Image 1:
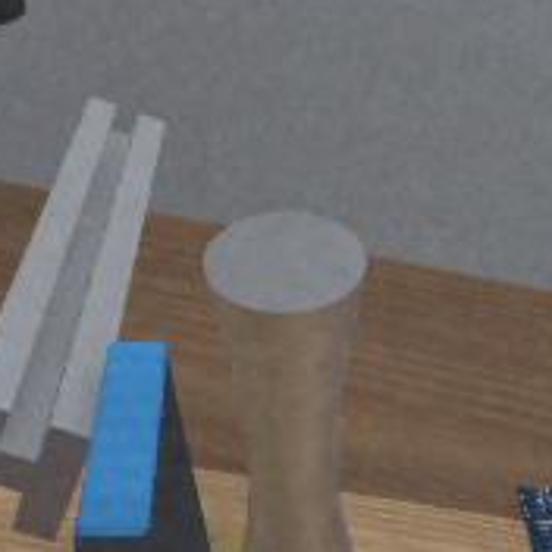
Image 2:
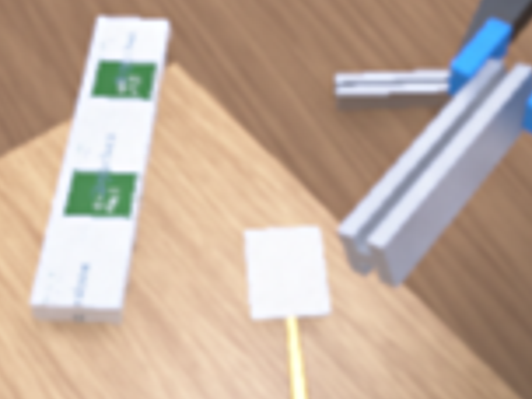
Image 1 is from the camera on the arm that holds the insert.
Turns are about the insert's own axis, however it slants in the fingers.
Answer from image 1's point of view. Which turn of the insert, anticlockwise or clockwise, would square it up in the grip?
anticlockwise
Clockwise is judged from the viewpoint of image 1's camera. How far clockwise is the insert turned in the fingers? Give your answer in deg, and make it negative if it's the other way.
+20
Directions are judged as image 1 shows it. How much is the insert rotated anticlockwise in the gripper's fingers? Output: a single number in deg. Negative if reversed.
-20
